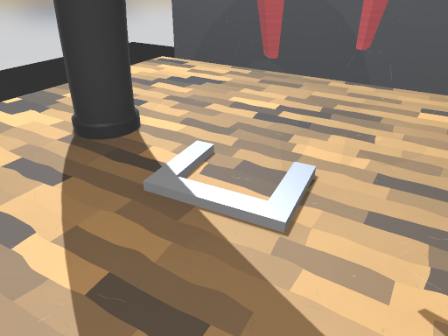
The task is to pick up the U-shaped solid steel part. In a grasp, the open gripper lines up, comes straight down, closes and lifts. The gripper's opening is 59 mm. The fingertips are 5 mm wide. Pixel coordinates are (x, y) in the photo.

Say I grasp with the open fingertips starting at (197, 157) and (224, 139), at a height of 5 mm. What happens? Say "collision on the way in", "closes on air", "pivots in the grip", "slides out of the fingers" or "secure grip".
collision on the way in
